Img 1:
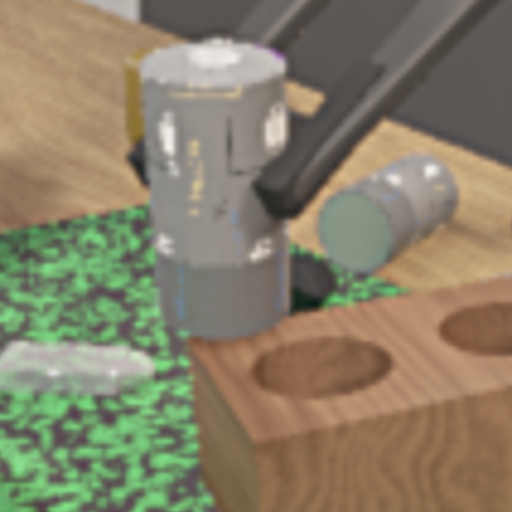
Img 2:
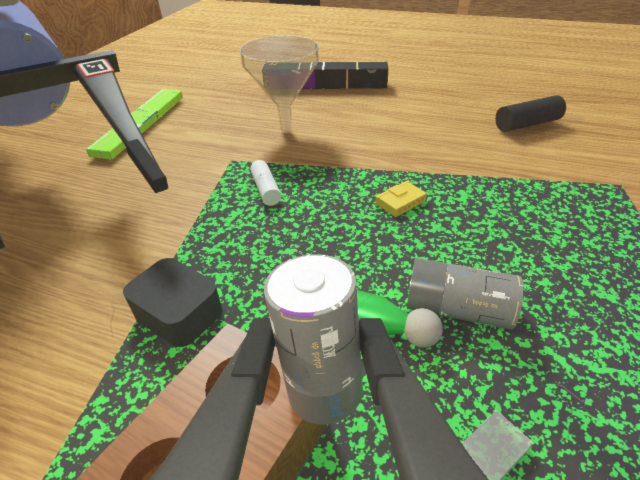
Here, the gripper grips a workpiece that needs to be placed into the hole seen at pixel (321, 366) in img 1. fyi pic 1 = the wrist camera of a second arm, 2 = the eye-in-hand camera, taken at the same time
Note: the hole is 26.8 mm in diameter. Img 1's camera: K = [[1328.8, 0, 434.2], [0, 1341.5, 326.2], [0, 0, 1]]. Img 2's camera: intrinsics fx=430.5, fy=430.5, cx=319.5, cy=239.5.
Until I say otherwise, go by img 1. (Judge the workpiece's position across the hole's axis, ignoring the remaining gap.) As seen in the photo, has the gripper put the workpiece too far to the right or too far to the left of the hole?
It has put it too far to the left.
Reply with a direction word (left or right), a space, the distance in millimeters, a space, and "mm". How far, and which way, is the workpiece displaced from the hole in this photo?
left 17 mm
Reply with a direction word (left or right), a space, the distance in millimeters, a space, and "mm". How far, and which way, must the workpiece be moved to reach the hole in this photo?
right 17 mm
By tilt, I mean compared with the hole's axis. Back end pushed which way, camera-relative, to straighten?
Away from the camera.
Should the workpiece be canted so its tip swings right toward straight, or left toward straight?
Right
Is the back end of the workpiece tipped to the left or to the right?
right
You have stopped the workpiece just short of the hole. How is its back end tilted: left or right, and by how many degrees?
Right, 3°
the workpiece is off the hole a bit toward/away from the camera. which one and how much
away, 24 mm
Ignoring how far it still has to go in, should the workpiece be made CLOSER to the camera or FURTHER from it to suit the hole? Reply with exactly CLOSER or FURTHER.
CLOSER
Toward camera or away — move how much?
24 mm toward the camera.
